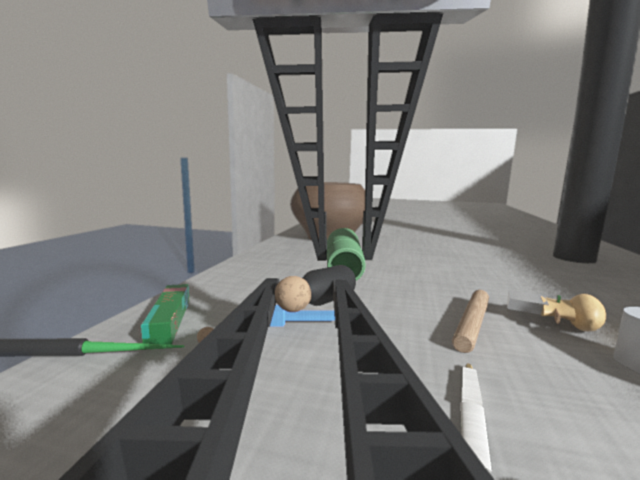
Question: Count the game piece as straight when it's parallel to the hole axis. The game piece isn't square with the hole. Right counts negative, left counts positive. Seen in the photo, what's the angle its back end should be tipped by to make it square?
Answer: -28°
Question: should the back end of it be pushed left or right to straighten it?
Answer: right
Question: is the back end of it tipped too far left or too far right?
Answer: left
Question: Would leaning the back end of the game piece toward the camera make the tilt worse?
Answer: Yes
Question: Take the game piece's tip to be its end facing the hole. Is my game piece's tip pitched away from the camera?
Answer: Yes.
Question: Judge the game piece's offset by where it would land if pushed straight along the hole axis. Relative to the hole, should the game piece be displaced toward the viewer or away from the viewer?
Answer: Toward the viewer
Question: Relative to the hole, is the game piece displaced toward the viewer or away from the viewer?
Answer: Away from the viewer
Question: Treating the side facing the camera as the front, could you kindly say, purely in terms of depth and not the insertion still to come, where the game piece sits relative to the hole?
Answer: Behind it
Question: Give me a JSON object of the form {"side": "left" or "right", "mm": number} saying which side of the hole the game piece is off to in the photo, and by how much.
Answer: {"side": "left", "mm": 2.4}
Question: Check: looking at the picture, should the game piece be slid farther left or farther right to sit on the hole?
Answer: Farther right
